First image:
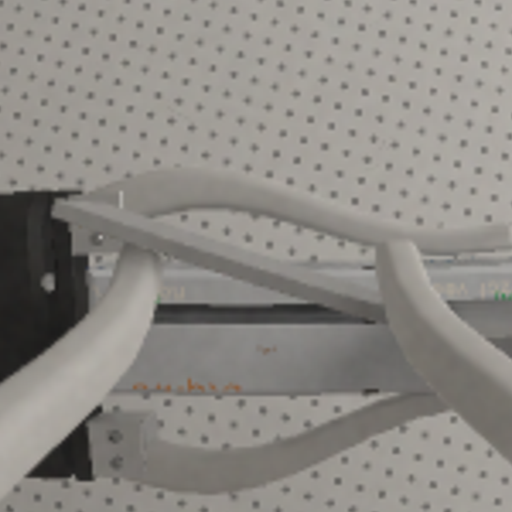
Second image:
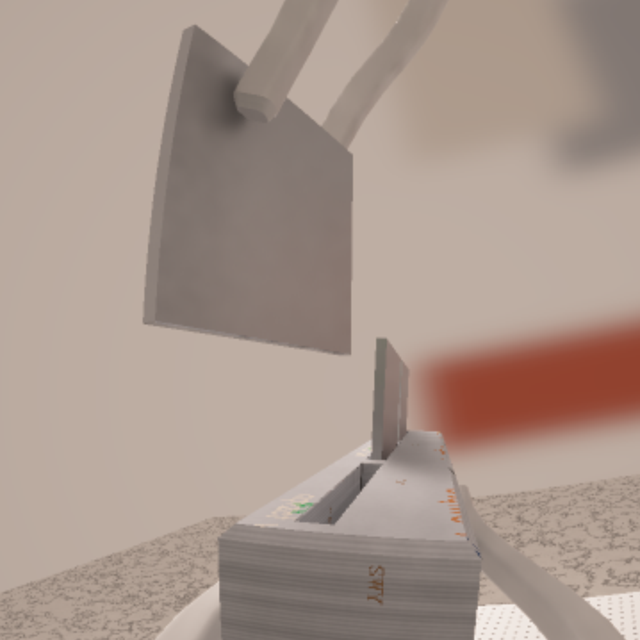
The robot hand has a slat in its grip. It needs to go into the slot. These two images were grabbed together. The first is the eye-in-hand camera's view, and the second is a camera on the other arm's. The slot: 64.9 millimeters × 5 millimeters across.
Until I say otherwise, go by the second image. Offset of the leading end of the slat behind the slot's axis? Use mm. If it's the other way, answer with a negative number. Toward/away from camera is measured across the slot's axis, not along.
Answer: 3.7
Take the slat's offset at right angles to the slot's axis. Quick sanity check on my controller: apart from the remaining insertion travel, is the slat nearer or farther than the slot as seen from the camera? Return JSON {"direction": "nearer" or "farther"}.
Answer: {"direction": "farther"}
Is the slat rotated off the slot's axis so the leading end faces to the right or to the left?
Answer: right
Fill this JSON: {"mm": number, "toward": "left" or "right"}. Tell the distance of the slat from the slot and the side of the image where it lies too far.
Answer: {"mm": 16.7, "toward": "left"}
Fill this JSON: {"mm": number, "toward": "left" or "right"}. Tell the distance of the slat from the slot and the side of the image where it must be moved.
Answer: {"mm": 16.7, "toward": "right"}
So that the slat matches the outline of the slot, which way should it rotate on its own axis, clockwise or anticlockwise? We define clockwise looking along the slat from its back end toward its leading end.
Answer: anticlockwise
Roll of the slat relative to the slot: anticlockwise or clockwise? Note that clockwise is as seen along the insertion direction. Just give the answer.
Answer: clockwise
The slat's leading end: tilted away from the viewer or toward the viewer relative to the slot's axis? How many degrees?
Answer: toward, 1°
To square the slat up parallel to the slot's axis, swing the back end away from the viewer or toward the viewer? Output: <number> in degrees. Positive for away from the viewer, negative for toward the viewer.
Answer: -1
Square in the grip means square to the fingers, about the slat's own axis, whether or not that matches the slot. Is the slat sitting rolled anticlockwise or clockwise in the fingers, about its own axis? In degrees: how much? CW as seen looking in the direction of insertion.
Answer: clockwise, 18°
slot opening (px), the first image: (243, 314)
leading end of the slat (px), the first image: (241, 254)
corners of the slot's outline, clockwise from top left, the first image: (110, 303), (377, 303), (377, 323), (111, 323)
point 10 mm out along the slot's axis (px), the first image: (243, 321)
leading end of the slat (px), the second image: (271, 343)
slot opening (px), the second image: (353, 483)
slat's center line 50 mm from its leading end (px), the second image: (282, 116)
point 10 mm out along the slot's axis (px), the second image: (355, 430)
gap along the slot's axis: 26.0 mm
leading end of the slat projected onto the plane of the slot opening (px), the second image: (266, 476)
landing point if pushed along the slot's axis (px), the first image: (242, 245)
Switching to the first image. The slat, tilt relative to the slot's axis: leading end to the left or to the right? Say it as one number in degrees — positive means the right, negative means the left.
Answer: 0
